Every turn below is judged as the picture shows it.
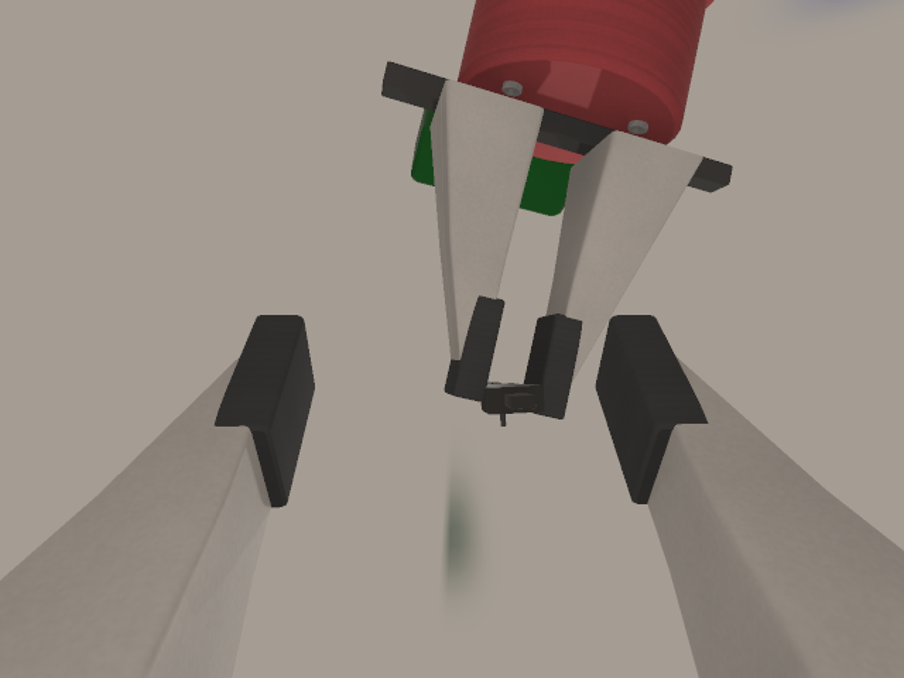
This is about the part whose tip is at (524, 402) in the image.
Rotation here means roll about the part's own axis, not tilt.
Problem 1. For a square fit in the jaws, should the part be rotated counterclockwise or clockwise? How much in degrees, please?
clockwise, 15°
